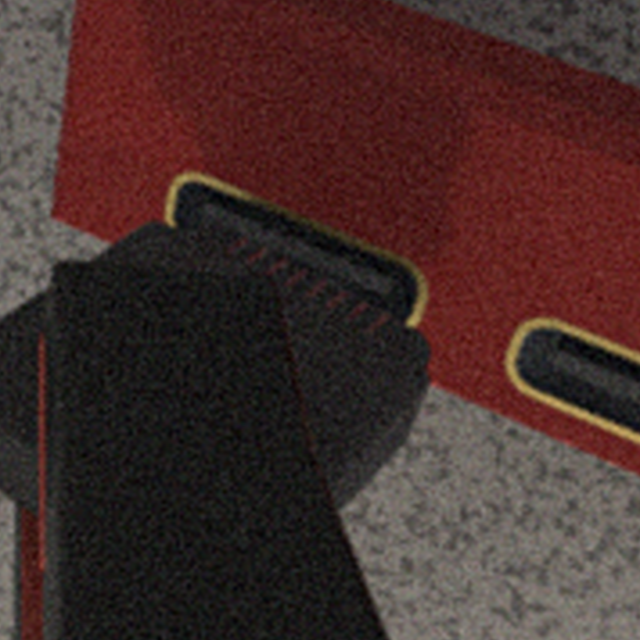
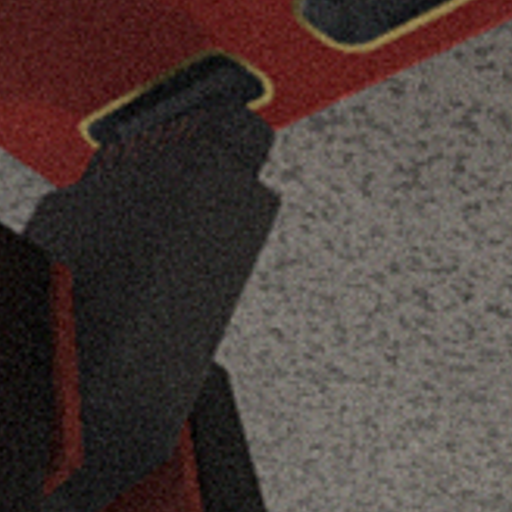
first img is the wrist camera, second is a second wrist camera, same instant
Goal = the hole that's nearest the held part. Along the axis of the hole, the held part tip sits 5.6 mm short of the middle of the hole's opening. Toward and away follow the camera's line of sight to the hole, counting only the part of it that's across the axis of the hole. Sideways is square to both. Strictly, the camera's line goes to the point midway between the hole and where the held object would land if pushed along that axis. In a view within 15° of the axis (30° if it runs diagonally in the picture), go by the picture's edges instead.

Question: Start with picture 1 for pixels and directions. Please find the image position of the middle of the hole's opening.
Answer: (291, 252)
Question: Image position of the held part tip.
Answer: (308, 301)
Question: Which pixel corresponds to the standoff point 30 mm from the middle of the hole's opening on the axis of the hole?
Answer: (130, 422)
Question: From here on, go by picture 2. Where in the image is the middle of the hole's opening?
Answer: (170, 111)
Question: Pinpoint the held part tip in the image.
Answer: (180, 144)
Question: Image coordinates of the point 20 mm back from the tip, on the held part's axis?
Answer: (90, 321)
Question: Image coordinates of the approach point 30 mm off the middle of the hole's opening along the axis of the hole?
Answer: (63, 376)
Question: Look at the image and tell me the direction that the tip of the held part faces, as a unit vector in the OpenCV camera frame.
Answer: [0.44, -0.75, 0.48]
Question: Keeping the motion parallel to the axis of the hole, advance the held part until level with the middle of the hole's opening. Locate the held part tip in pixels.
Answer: (198, 98)
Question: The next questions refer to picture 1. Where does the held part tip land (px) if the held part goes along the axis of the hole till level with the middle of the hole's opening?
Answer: (334, 272)
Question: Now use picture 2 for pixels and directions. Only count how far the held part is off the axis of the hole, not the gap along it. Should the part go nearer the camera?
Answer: No
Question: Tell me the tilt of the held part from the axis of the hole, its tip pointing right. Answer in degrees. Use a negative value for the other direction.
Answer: +5
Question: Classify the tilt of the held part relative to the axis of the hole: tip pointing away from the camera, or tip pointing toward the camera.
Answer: toward
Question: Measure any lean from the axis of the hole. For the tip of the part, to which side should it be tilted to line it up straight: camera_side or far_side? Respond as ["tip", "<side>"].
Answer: ["tip", "far_side"]
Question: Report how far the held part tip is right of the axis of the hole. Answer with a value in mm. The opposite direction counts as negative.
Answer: +2
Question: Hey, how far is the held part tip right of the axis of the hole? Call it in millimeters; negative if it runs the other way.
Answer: +2
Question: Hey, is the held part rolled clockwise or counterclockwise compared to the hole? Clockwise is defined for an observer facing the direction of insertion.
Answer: clockwise
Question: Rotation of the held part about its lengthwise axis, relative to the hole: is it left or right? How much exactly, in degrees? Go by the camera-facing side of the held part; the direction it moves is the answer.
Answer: right, 3°
